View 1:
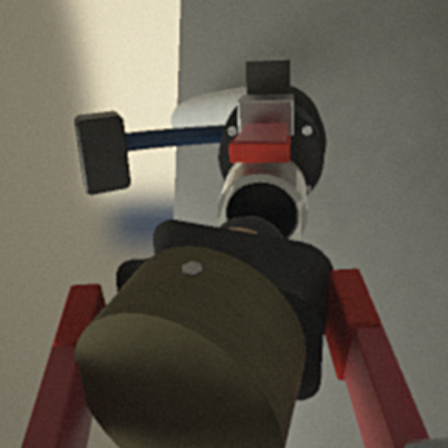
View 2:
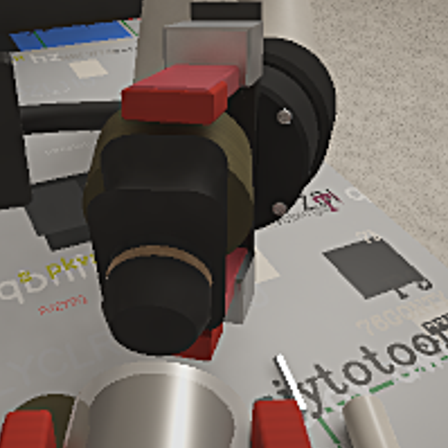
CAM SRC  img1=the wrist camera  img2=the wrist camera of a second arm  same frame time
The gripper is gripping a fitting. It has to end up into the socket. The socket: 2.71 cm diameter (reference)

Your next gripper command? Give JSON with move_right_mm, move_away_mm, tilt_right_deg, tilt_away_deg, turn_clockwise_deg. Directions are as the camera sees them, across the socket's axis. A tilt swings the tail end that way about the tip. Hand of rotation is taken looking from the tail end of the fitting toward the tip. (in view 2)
{"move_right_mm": 4.0, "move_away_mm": -0.2, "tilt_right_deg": 1, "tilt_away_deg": 12, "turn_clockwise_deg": 0}
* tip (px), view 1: (255, 243)
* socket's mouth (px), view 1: (261, 215)
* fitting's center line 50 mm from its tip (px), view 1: (193, 363)
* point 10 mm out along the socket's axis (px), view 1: (259, 229)
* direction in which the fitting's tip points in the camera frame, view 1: [0.36, -0.32, 0.87]
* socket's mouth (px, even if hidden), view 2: (161, 425)
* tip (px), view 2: (153, 332)
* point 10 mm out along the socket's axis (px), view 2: (165, 385)
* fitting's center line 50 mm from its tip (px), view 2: (170, 186)
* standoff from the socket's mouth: 25.5 mm
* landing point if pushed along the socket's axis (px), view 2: (140, 423)
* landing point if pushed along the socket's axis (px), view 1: (260, 206)
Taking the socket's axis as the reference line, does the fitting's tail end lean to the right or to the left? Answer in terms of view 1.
left
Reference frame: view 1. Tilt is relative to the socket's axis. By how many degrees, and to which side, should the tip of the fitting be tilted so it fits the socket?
11.8° to the left
